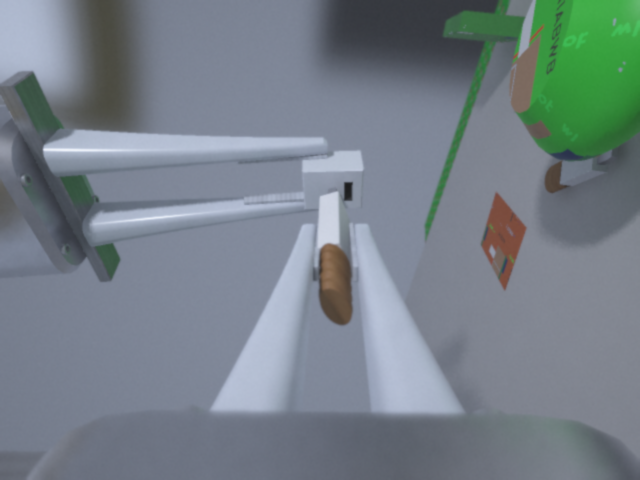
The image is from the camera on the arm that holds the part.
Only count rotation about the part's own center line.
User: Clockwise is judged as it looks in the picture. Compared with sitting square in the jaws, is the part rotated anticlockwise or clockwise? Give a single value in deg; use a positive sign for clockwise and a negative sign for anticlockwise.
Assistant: -18

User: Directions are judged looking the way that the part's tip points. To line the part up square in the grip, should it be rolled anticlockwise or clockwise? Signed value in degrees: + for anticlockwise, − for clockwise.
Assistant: -18

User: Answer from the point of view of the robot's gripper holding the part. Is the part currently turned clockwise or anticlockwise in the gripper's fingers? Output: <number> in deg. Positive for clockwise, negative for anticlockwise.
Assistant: -18
